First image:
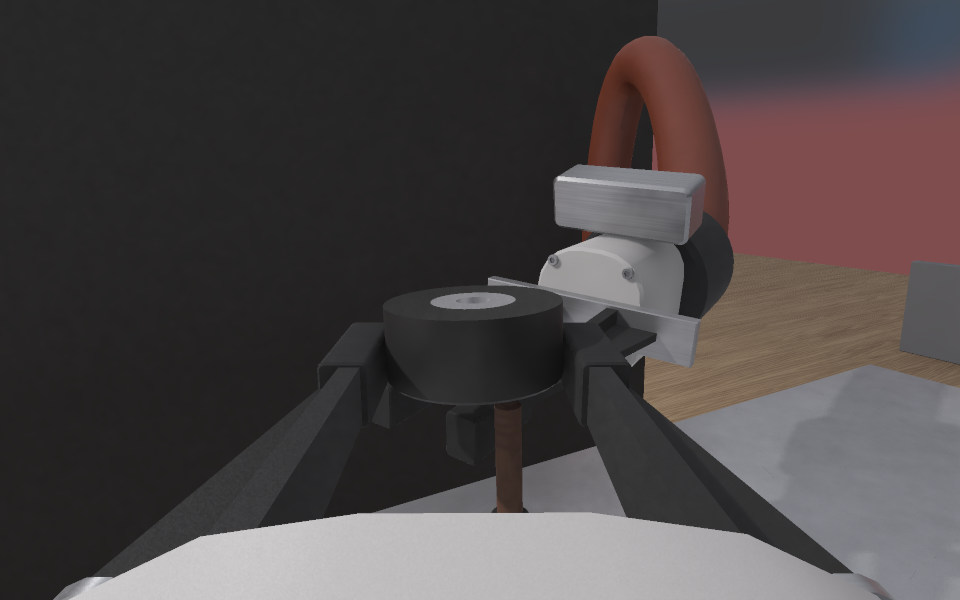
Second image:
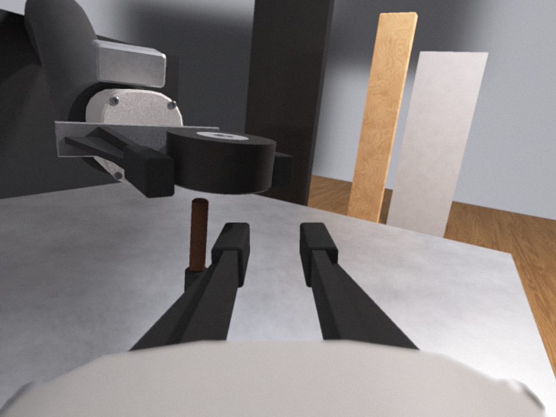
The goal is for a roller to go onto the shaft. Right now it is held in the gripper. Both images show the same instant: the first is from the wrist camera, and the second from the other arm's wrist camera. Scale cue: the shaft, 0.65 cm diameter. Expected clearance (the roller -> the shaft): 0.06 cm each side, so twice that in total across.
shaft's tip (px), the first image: (507, 401)
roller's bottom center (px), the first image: (475, 373)
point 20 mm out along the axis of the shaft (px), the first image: (506, 321)
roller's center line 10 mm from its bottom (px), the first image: (474, 333)
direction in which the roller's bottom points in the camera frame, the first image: [0.03, 0.98, 0.19]
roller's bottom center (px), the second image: (219, 181)
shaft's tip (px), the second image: (200, 199)
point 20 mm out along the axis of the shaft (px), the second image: (202, 147)
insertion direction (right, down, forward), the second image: [-0.10, 0.96, 0.26]
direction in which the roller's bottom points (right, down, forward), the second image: [-0.12, 0.95, 0.28]
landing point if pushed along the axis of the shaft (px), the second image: (218, 198)
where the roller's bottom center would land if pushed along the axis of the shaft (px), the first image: (476, 402)

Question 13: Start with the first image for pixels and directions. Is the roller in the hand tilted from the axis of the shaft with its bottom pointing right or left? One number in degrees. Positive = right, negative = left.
0

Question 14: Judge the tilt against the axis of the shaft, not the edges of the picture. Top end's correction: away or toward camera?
toward

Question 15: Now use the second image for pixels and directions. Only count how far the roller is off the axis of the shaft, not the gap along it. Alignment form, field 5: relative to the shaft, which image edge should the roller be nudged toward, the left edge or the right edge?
Left edge

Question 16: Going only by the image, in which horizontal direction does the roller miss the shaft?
Rightward
